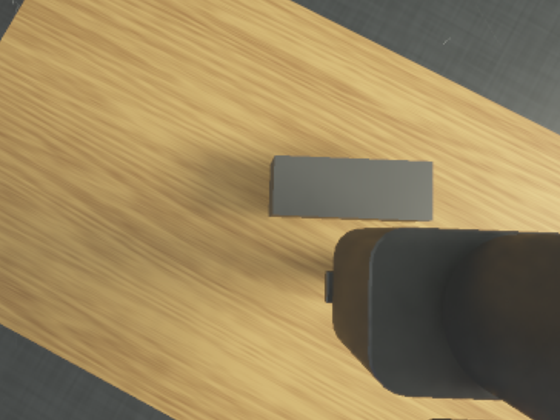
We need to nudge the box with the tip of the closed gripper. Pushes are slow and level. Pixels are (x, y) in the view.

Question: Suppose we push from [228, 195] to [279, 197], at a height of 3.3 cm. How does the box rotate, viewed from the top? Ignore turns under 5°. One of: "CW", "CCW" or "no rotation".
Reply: no rotation
